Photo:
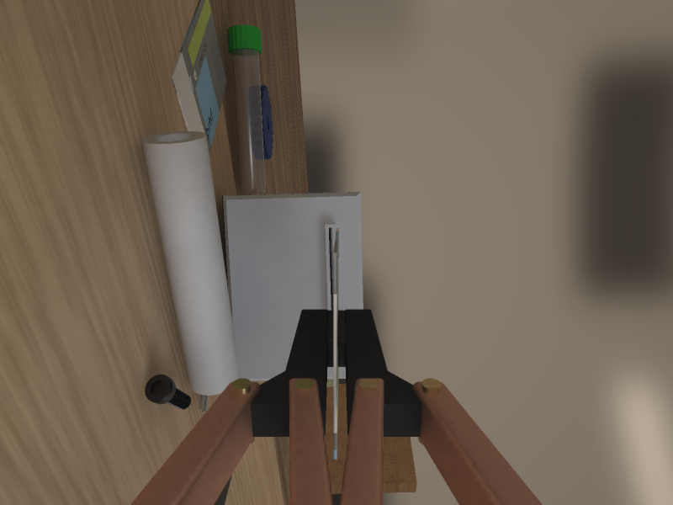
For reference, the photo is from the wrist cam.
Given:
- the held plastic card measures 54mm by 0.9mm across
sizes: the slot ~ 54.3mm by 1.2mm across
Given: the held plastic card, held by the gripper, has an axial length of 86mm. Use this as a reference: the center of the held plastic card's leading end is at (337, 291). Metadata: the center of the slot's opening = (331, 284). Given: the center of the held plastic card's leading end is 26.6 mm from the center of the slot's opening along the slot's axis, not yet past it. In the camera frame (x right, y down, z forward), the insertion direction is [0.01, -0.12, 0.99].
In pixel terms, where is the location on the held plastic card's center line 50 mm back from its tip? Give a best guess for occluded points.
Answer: (336, 321)
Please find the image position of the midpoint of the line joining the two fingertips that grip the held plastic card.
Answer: (336, 322)
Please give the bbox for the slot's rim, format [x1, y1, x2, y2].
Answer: [328, 229, 334, 337]
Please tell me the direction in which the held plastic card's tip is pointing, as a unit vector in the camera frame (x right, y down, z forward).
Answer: [0.01, -0.12, 0.99]
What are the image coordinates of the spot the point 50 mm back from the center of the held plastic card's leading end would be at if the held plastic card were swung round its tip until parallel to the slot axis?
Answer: (336, 321)
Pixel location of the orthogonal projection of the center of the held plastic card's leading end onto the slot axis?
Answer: (330, 295)
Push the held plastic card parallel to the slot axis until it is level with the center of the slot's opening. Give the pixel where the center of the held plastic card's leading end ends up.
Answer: (338, 280)
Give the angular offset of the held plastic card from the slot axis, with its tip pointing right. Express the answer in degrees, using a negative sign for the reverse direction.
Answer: 0
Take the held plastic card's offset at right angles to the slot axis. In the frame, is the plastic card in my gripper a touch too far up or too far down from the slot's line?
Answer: up
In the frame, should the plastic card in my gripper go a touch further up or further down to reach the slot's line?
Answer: down
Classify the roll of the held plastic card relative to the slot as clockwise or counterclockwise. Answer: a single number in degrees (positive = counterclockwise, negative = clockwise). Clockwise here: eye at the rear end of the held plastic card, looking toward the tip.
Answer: -2
